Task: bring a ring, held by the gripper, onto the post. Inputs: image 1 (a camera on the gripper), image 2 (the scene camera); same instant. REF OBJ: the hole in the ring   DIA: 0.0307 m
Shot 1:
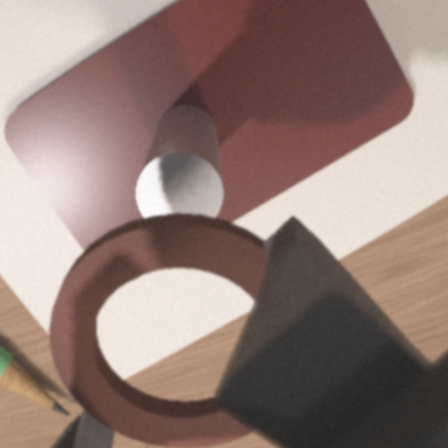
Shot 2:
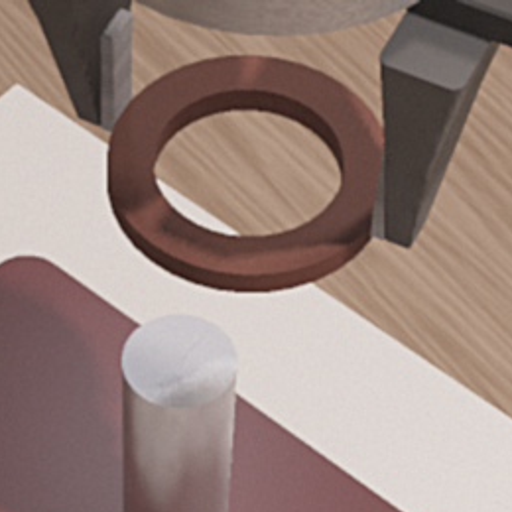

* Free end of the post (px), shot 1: [179, 194]
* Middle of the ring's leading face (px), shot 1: [182, 333]
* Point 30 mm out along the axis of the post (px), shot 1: [175, 244]
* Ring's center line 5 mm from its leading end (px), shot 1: [181, 348]
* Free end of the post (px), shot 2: [179, 360]
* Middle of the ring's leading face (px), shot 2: [247, 182]
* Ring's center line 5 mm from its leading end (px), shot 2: [248, 162]
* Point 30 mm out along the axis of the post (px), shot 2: [182, 256]
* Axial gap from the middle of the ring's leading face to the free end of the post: 44.1 mm
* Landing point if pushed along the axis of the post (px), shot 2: [236, 340]
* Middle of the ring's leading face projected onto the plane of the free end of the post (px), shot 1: [185, 237]
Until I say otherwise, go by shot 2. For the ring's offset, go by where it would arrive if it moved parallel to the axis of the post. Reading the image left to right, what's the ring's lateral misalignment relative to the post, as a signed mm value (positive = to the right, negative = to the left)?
+10.0 mm
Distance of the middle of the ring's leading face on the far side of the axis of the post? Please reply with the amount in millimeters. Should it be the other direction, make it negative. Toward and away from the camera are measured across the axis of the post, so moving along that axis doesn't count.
4.9
